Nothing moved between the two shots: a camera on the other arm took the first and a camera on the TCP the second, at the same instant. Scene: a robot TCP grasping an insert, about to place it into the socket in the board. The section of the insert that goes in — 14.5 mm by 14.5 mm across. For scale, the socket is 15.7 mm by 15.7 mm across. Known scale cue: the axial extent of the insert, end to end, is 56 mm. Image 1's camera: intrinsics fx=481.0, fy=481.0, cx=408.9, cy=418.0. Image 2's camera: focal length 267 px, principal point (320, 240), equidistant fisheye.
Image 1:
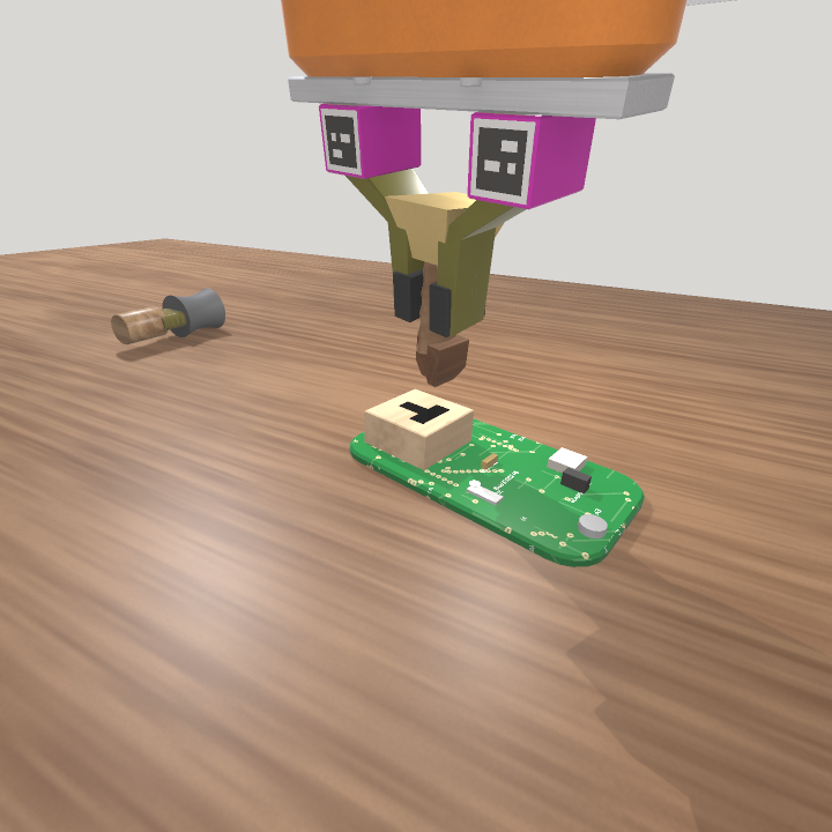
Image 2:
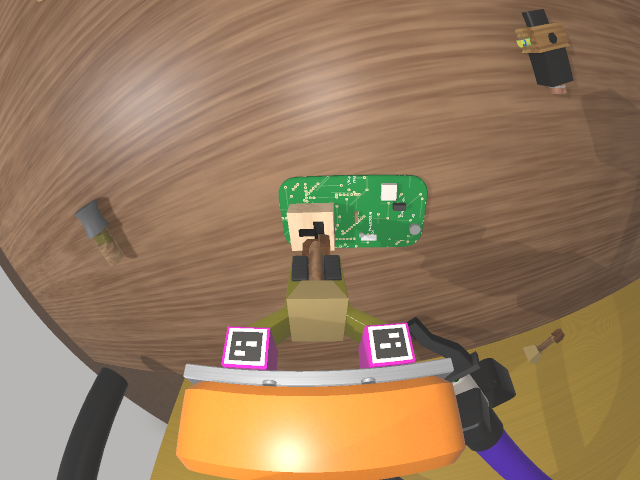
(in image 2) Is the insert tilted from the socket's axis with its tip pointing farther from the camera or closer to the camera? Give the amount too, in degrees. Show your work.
Tip at (315, 240)
50 mm back along its center line: (317, 311)
If it were straight, that would be at (306, 307)
The difference has a component of 2.2 px farther from the camera
At about 1.53 px/mm, that's 2.2 / 1.53 = 1.4 mm
Its rear end leans asin(1.4 / 50) = 2° that way, so its tip points closer to the camera
So: 2 degrees closer

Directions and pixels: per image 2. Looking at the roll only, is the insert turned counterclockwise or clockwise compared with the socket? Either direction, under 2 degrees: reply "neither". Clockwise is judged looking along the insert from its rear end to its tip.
Clockwise

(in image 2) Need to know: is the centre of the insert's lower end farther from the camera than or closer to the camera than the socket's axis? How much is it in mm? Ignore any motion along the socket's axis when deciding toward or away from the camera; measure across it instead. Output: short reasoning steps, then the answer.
Image 2: tip at (315, 240), socket at (311, 232)
Image 1: tip at (434, 378), socket at (419, 409)
Let g be the gap along the axis, d the offset away from image 2's camera, and s the offset to the right in image 2
s ≈ 3.2 mm
In image 2 it looks 4.1 mm out along the axis: 0.55 g + 0.84 d - 0.02 s = 4.1
In image 1 it looks 11.0 mm out along the axis: 0.9 g - 0.27 d - 0.33 s = 11.0
Solving: g = 12.4 mm, d = -3.2 mm
So: 3.2 mm closer

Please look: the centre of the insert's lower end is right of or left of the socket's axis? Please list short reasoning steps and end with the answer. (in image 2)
Tip at (315, 240), socket at (311, 232)
Gap along the axis ≈ 12.4 mm
Pushed straight in, it lands at (317, 229)
Its miss has a component of 5.3 px right
Scale that way ≈ 1.65 px/mm
Offset = 5.3 / 1.65 = 3.2 mm
So: Right
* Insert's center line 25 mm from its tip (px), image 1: (441, 307)
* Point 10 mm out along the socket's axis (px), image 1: (420, 383)
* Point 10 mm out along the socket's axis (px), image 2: (309, 242)
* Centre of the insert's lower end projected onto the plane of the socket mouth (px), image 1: (432, 411)

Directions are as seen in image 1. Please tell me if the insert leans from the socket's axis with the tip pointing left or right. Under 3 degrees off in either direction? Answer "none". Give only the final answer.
none

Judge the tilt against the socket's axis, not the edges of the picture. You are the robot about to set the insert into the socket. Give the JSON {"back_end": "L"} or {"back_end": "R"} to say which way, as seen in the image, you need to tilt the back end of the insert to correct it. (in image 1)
{"back_end": "L"}
